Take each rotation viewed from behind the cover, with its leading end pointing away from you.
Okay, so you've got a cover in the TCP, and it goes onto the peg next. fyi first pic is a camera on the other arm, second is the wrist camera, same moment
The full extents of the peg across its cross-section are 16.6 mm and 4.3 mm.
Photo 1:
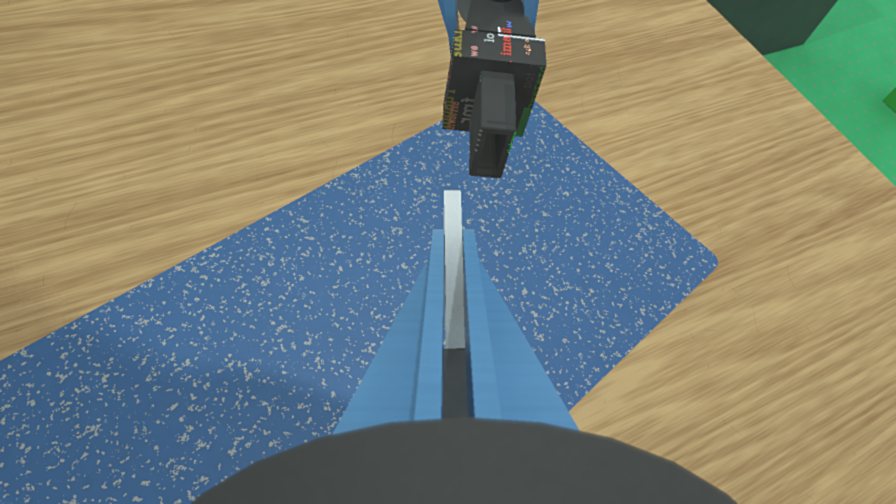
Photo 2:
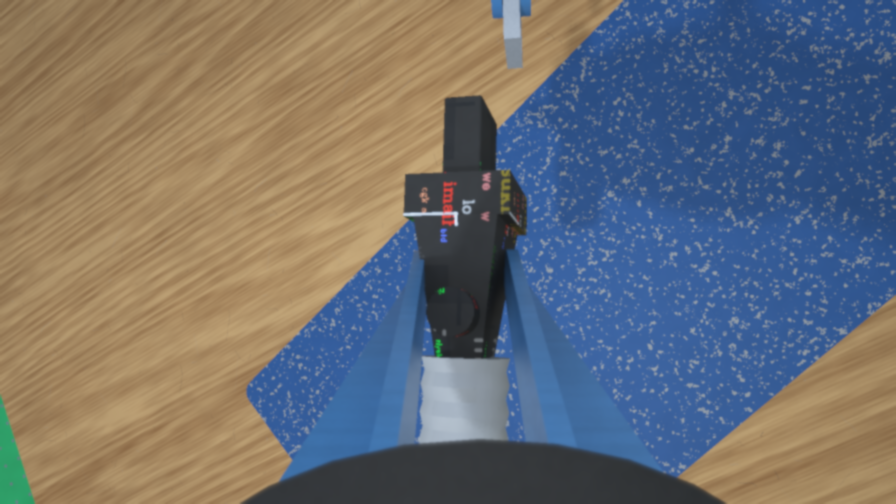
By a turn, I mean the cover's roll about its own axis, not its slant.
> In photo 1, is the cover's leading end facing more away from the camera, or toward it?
Toward
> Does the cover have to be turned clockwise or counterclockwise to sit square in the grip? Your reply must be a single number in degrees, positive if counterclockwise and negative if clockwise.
-13
